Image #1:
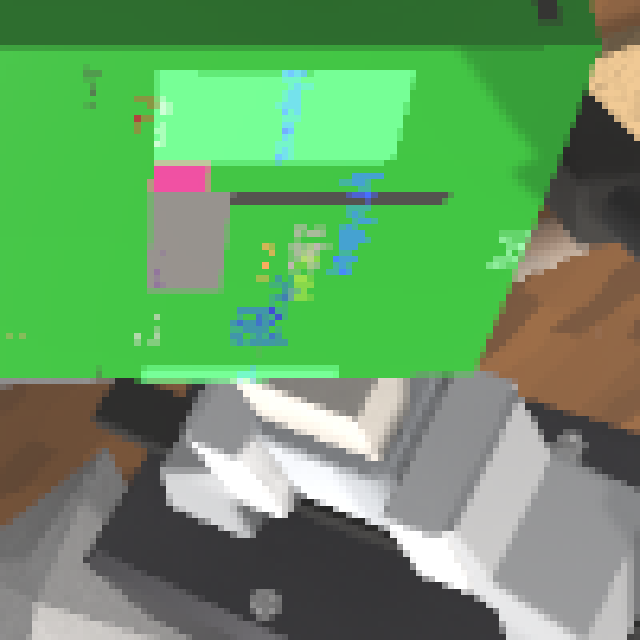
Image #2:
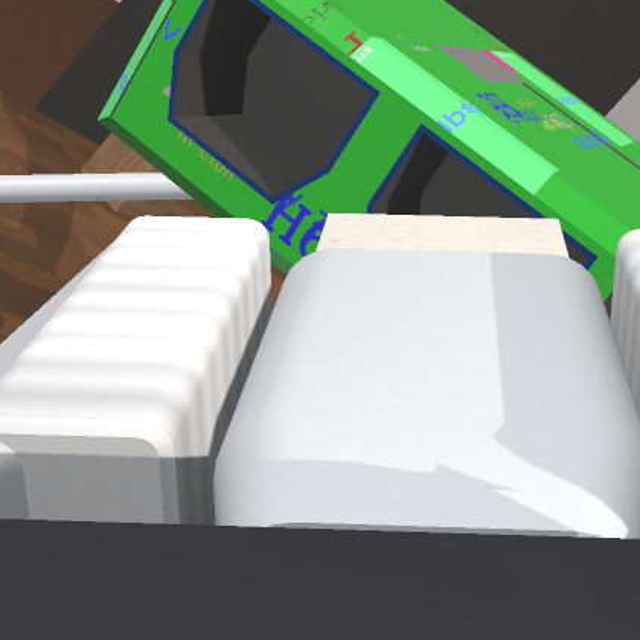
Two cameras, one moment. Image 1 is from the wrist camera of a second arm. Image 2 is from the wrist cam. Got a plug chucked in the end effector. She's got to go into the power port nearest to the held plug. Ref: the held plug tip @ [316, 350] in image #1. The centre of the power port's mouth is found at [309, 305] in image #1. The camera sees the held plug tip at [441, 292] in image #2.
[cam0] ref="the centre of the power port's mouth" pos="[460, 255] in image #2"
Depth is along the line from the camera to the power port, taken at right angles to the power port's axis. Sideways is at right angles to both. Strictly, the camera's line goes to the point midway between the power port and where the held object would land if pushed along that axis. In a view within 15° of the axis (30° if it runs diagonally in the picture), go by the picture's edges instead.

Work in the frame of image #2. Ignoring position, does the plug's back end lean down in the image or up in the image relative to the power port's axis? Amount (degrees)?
20° down
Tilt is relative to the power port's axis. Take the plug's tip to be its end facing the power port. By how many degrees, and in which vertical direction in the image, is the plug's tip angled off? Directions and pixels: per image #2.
20° up
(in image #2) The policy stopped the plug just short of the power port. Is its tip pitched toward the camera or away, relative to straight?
Its tip is pitched away from the camera.
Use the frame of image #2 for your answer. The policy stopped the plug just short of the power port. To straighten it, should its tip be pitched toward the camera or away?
Its tip should be pitched toward the camera.
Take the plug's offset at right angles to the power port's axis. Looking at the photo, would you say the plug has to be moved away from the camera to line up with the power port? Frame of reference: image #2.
Yes
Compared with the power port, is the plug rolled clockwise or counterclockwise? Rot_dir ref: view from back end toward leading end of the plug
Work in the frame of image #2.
counterclockwise
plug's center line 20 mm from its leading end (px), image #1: [354, 412]
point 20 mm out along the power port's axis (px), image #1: [292, 381]
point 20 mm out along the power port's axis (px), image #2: [384, 295]
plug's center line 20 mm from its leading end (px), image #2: [437, 418]
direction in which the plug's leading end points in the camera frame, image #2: [0.03, -0.35, 0.94]
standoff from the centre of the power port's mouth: 11.5 mm
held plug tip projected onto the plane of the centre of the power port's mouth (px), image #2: [479, 269]
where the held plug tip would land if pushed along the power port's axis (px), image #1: [327, 304]
